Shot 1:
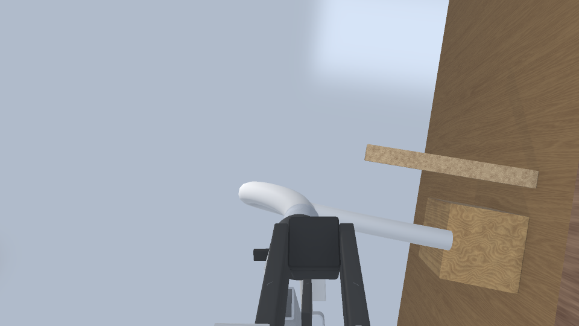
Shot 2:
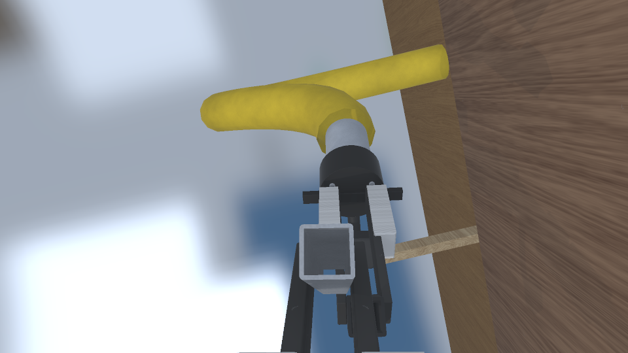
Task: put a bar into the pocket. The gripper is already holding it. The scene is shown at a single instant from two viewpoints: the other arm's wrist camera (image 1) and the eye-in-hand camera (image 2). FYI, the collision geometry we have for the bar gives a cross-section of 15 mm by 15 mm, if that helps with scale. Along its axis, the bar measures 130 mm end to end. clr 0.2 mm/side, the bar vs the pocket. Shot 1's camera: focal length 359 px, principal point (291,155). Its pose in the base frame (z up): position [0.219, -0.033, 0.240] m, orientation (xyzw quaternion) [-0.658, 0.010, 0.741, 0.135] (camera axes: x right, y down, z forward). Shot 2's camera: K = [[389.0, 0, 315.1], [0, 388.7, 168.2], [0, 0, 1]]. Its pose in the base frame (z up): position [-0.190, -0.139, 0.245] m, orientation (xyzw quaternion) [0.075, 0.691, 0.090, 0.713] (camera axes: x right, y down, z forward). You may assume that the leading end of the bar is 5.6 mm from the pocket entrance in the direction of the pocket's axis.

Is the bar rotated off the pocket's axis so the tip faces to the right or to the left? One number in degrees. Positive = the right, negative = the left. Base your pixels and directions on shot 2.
0
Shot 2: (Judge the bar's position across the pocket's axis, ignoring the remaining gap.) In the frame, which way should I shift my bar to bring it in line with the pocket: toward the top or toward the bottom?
bottom
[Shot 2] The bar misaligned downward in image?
No
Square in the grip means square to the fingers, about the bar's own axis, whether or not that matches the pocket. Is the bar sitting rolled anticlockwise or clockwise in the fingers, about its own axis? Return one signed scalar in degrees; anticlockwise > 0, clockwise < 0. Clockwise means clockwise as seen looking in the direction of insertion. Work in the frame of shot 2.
0
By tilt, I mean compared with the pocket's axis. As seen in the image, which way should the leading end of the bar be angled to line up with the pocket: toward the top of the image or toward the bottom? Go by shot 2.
top
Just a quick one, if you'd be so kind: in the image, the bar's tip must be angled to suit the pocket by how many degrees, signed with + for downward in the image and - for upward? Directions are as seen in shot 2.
-5°
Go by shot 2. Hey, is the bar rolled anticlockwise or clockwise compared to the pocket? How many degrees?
1° clockwise
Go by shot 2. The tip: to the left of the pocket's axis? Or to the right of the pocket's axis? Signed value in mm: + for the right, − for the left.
-18.5
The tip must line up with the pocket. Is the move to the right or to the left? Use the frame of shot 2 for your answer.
Right
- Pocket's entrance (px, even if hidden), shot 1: (315,255)
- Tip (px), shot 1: (278,302)
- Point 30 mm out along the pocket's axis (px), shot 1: (316,268)
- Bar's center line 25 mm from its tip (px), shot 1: (283,312)
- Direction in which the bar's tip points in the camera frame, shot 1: [-0.07, -0.55, -0.83]
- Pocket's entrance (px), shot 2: (366,316)
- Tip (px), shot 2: (334,280)
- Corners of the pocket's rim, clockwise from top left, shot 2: (352,303), (378,302), (380,330), (354,331)
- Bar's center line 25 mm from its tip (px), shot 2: (333,277)
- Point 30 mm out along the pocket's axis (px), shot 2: (370,323)
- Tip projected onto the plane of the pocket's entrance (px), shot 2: (334,280)
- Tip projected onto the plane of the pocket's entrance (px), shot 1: (277,301)
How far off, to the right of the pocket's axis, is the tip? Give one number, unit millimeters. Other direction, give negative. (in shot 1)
-18.3
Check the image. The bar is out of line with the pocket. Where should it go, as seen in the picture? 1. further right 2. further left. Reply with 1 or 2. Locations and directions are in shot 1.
1
